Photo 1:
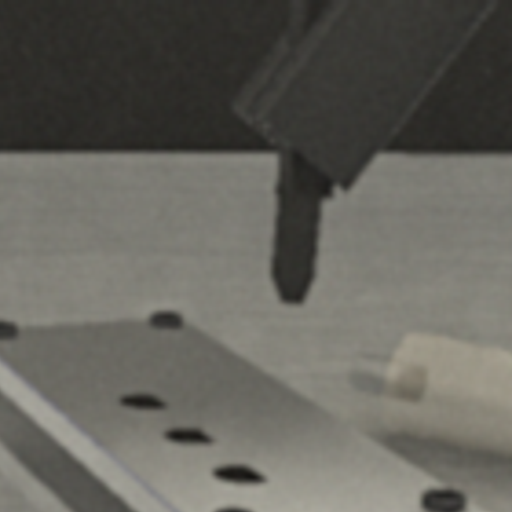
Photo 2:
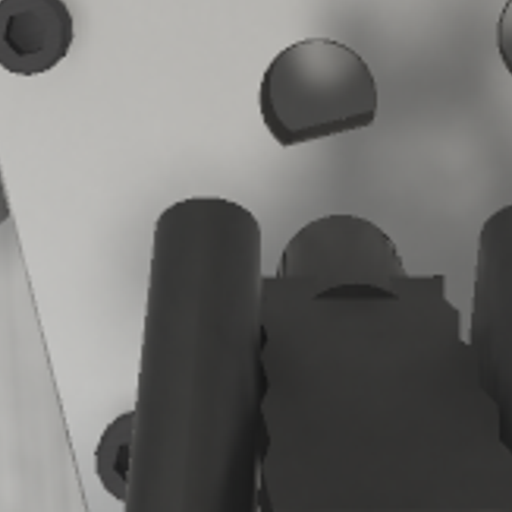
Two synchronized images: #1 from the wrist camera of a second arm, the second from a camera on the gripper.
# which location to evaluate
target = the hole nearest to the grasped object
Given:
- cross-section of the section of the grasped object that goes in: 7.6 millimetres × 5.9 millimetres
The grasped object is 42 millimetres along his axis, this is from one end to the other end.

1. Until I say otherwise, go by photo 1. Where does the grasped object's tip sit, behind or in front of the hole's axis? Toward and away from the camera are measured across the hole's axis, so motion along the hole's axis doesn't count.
Behind
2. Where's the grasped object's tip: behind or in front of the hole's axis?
Behind
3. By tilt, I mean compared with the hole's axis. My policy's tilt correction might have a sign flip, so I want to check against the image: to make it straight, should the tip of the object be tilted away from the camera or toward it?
The tip should be tilted away from the camera.
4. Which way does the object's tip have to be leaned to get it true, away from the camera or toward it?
Away
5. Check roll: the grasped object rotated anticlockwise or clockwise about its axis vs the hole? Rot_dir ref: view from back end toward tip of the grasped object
Clockwise
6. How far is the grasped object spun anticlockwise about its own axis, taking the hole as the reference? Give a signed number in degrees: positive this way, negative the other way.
-15.8
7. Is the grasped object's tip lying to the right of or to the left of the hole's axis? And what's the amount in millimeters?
4.9 mm right
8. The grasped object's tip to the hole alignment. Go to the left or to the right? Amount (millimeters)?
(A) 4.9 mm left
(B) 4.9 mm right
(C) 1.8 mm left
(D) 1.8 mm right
A
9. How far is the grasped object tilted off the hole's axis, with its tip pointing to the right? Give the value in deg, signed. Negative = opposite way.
1.0
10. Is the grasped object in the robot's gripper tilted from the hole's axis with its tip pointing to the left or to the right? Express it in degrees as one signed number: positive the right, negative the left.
1.0
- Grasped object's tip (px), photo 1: (293, 303)
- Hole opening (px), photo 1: (241, 474)
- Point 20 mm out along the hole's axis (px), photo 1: (255, 341)
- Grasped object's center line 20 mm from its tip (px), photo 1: (307, 156)
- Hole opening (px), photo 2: (318, 98)
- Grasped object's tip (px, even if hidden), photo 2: (336, 261)
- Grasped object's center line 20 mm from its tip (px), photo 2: (358, 375)
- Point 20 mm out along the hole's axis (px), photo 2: (292, 150)
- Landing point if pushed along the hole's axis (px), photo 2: (360, 174)
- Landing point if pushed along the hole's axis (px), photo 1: (274, 467)
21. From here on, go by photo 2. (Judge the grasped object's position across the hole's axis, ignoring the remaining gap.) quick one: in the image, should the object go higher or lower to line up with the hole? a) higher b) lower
a
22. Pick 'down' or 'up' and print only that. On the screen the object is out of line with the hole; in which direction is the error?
down
